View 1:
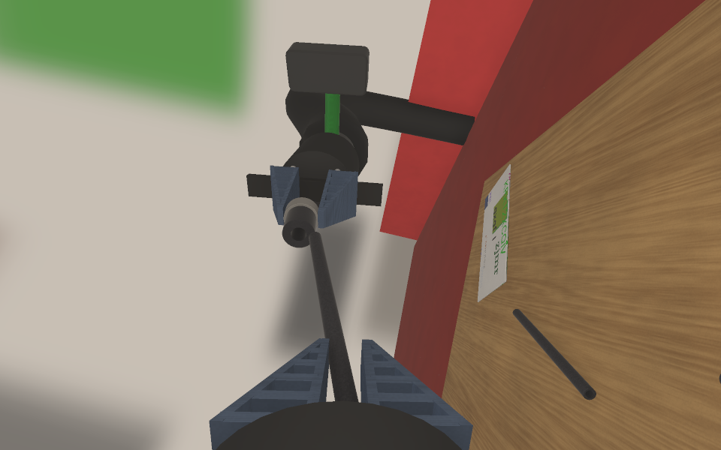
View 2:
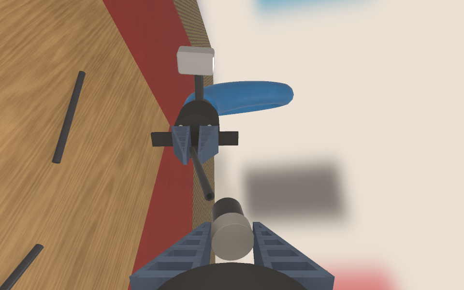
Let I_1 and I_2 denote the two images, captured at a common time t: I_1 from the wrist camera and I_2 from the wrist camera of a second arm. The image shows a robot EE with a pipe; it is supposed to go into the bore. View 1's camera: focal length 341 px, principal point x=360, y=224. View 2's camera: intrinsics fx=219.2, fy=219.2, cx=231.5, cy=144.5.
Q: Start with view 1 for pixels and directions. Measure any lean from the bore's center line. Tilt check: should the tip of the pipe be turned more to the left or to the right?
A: right

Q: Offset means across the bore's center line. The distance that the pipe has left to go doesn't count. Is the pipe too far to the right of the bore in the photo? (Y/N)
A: Y

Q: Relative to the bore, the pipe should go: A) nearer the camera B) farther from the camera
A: B

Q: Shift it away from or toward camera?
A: Away
